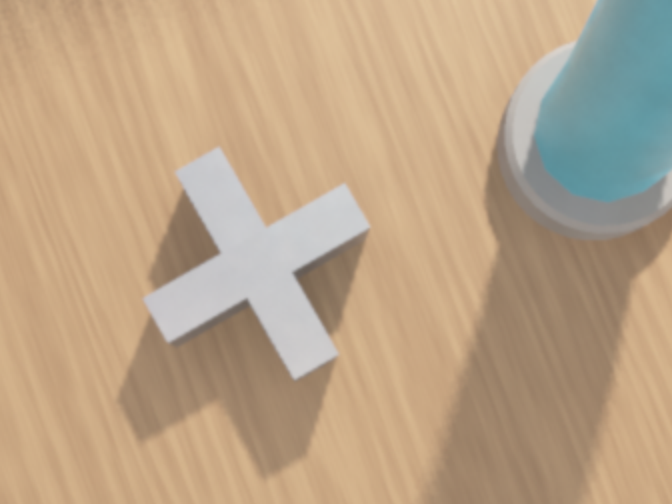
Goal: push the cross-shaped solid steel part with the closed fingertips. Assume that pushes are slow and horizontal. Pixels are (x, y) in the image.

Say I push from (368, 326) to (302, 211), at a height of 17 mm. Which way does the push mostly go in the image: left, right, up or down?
up

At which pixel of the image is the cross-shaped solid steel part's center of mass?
(258, 268)

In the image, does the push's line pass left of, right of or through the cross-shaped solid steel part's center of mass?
Right of it

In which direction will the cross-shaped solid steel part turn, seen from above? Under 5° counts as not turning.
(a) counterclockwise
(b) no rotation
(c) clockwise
a
